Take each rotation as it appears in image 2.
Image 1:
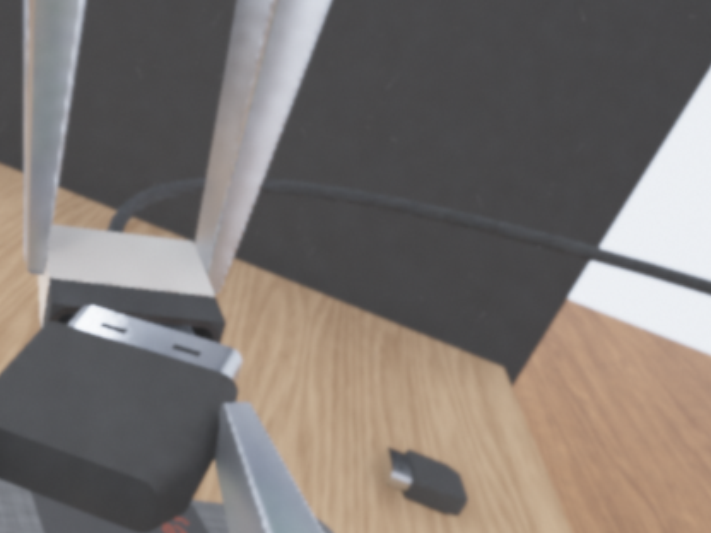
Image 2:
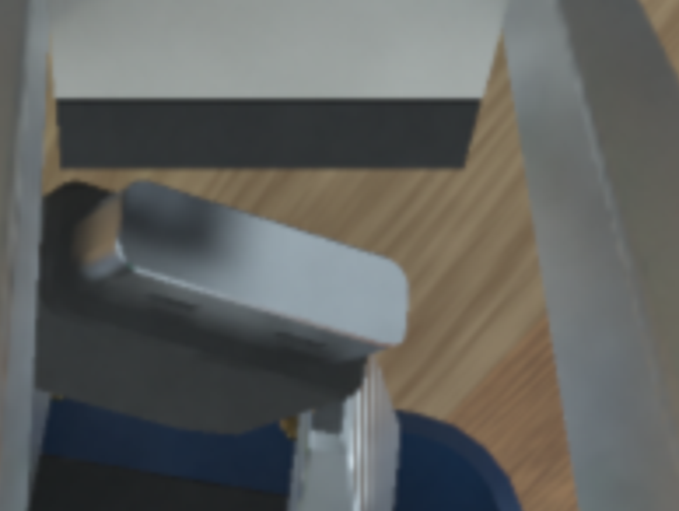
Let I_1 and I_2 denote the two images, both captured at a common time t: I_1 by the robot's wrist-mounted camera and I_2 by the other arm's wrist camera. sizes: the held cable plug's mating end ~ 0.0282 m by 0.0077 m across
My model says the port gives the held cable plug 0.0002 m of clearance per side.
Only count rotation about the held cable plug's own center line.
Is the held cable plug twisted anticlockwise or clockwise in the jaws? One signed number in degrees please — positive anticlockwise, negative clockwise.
2.5

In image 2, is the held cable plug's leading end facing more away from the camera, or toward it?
Toward
